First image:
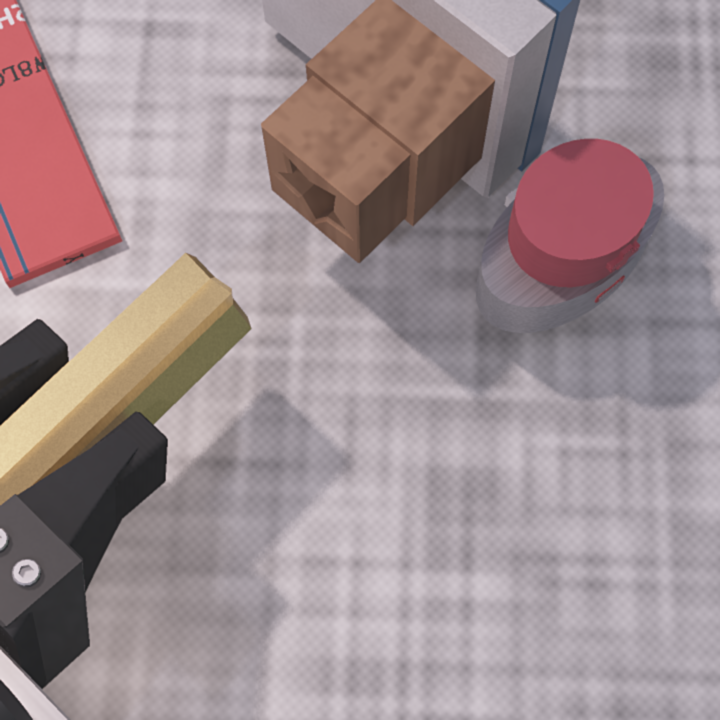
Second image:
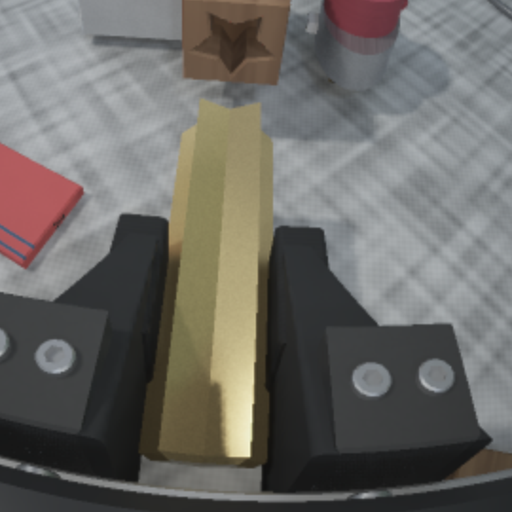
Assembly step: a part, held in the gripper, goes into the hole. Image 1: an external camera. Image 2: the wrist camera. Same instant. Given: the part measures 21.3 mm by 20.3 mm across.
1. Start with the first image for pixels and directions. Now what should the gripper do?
It's lined up and straight, so guide it straight in.
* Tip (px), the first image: (217, 286)
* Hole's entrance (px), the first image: (311, 197)
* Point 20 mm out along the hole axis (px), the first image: (245, 260)
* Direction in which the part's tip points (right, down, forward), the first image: [0.68, -0.69, 0.24]
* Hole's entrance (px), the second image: (233, 44)
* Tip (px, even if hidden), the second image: (228, 123)
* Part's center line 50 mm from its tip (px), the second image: (213, 335)
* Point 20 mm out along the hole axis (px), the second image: (230, 98)
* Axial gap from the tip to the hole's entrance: 28.2 mm
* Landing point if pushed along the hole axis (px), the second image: (233, 44)
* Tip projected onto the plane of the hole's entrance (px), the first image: (311, 197)
